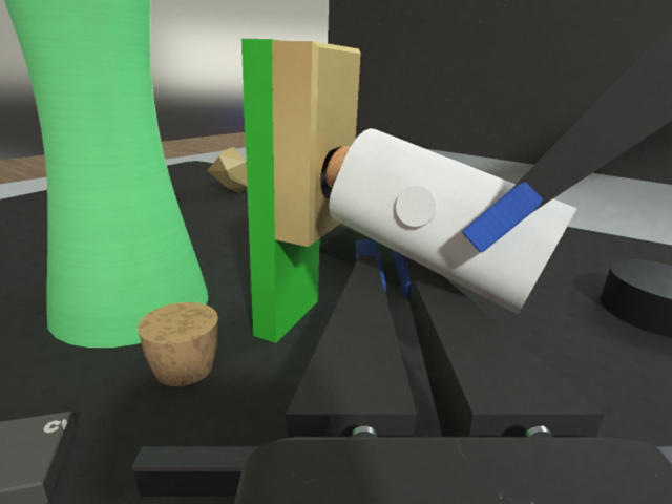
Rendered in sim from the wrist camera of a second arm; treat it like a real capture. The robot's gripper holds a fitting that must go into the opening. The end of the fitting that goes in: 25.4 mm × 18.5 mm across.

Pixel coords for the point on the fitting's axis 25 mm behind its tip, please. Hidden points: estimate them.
(392,190)
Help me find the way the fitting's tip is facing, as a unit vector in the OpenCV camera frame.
[-0.79, -0.45, 0.41]
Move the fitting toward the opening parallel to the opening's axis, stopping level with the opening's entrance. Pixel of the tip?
(336,167)
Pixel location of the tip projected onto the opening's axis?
(341,173)
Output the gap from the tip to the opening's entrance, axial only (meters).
0.003
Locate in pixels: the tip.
(342,168)
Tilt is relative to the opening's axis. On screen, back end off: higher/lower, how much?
Lower, 14°
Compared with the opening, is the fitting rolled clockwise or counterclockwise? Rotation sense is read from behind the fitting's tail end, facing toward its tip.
clockwise
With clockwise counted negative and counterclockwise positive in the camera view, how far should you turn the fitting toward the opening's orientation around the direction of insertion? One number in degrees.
+18°
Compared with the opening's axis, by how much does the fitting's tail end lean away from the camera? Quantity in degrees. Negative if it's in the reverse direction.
-7
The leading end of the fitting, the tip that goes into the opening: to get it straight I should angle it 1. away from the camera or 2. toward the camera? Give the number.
2
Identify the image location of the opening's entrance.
(334,172)
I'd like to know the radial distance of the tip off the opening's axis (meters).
0.003
